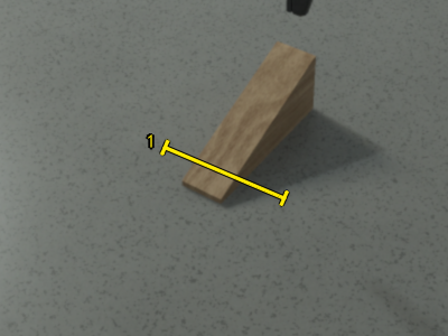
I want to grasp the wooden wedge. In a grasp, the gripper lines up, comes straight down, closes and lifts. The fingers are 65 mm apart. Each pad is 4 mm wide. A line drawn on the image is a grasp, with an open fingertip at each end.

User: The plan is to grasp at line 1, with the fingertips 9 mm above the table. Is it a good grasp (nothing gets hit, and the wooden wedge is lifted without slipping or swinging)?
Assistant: No.
